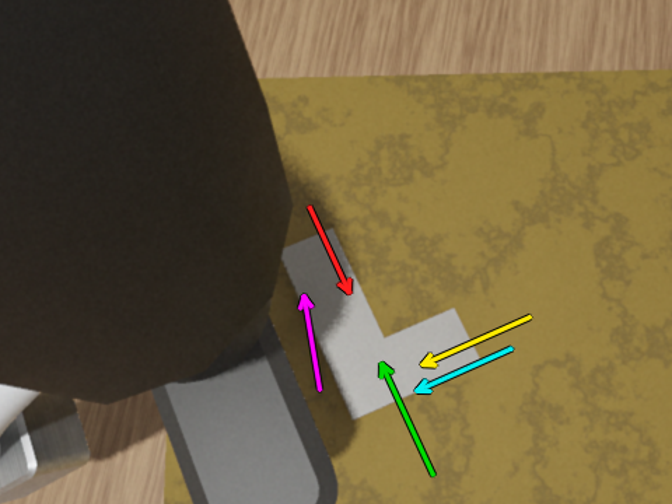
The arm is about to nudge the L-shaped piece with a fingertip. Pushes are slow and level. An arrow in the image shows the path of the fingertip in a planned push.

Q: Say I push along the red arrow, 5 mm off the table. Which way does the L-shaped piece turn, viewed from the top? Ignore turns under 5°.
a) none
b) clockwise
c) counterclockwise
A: a
